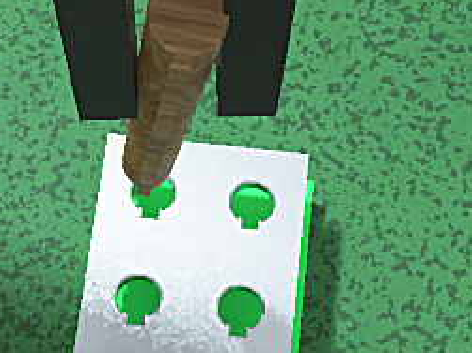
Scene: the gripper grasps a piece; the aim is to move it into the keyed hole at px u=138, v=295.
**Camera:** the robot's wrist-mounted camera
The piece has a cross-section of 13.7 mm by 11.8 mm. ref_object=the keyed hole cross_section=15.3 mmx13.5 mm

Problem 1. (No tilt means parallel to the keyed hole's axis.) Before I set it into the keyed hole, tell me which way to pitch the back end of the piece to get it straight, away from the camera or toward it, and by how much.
Away from the camera by 14°

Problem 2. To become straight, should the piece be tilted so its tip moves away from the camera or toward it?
It should be tilted so its tip moves toward the camera.

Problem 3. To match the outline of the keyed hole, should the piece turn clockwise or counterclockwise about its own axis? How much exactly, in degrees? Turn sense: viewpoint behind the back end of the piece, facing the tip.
0°

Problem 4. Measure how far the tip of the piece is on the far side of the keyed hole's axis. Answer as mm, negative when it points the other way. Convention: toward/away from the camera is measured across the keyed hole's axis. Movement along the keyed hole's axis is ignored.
9.0

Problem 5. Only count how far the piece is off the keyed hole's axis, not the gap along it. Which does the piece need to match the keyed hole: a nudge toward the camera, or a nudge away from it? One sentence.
It needs a nudge toward the camera.

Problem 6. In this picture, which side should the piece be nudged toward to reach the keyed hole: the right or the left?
It should be nudged toward the left.

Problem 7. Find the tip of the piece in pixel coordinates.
(147, 163)

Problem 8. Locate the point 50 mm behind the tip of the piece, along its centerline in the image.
(168, 86)

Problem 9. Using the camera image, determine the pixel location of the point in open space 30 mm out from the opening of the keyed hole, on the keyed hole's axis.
(131, 257)

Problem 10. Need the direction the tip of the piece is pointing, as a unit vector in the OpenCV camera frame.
[-0.11, 0.03, 0.99]

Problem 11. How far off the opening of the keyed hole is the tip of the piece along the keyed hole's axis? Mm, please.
62.2 mm

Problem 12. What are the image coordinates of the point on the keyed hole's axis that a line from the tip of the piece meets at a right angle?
(122, 202)

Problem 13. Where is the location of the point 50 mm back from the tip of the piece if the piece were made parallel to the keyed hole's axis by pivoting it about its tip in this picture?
(133, 23)

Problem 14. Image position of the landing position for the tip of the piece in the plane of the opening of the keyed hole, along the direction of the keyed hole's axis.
(157, 264)
